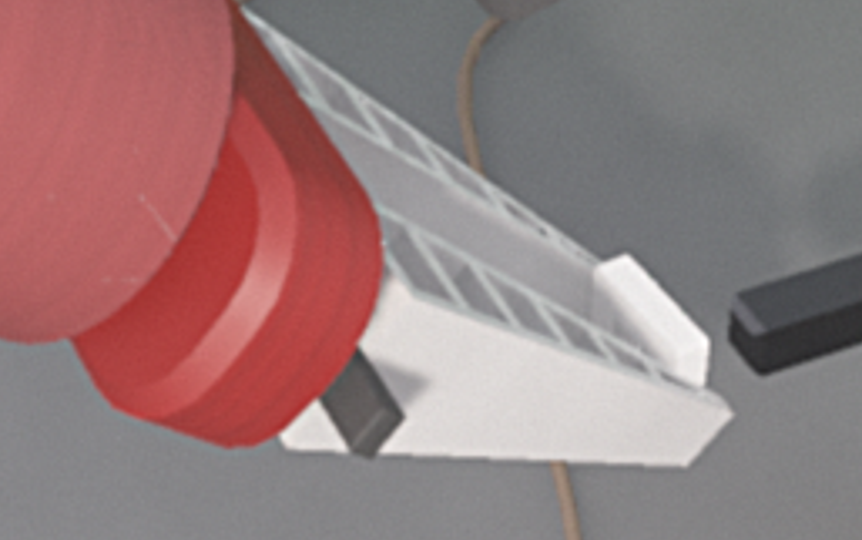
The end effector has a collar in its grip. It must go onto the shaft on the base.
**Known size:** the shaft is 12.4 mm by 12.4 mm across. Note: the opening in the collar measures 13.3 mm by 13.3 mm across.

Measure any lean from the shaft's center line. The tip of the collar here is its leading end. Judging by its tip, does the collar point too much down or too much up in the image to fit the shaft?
up
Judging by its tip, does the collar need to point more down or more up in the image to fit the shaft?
down
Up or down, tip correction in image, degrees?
Down 3.9°
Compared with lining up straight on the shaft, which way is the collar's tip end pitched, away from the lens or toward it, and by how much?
Away from the lens, 4.0°
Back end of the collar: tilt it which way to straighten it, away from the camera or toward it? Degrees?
Away from the camera, 4.0°
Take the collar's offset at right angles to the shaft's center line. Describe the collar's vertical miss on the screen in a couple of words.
Too far up
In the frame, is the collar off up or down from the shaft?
up
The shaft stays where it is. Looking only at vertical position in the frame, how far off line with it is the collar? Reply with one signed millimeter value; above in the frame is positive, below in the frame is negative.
+3 mm
